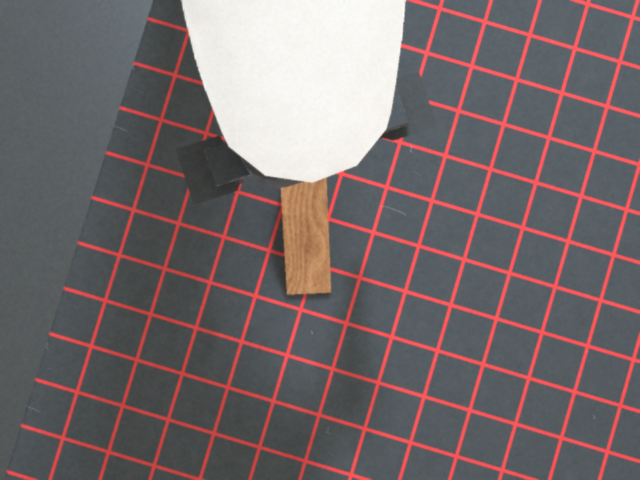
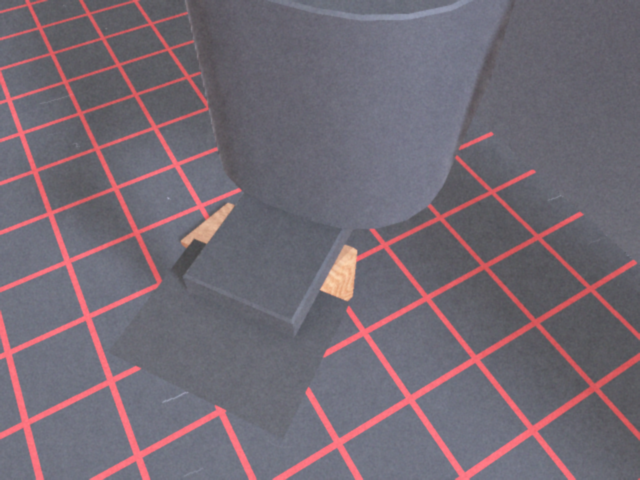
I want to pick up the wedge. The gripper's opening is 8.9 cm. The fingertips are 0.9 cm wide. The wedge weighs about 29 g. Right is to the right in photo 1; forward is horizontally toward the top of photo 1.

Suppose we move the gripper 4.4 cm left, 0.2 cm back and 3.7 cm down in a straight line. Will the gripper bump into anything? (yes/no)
no
